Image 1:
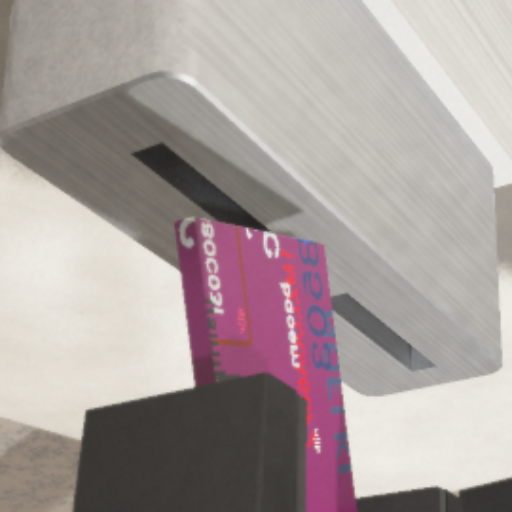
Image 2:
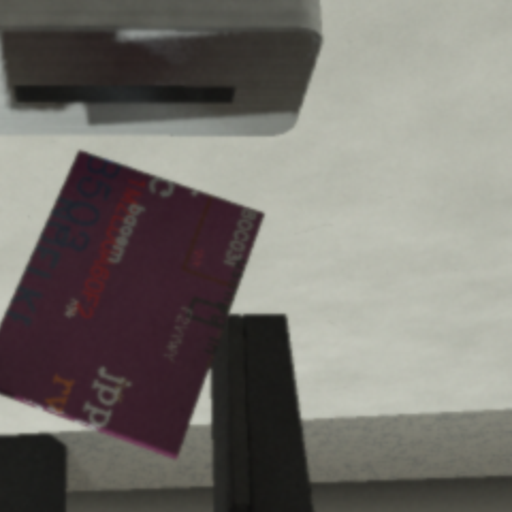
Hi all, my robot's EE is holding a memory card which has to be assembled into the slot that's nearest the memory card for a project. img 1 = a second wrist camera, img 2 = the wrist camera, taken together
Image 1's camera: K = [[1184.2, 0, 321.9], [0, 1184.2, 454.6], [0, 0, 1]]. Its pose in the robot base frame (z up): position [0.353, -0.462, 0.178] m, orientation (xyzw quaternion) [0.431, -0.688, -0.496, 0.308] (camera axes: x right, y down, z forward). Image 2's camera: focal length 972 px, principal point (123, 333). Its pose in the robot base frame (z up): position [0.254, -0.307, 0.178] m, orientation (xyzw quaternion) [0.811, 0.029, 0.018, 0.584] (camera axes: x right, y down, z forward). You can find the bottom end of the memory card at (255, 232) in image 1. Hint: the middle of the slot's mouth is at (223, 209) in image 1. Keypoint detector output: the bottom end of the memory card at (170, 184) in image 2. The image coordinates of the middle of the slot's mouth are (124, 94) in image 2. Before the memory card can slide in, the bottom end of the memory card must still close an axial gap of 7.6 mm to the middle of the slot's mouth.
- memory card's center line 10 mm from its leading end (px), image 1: (269, 338)
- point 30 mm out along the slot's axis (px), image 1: (214, 488)
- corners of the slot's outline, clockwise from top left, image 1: (130, 153), (162, 142), (302, 256), (273, 264)
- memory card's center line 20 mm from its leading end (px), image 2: (113, 326)
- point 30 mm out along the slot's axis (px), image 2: (123, 338)
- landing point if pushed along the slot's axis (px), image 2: (170, 129)
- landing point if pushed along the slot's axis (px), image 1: (257, 162)

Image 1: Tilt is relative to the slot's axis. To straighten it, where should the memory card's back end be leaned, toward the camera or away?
It should be leaned toward the camera.

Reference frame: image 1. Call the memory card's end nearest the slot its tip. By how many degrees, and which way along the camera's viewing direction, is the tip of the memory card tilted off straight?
18° toward the camera

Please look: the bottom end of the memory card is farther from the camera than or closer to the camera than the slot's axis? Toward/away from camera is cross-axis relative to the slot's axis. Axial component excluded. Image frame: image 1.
closer

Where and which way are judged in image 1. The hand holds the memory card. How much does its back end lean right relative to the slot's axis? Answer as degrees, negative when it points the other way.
9

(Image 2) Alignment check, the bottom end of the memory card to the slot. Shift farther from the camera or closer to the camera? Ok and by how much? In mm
8.0 mm closer
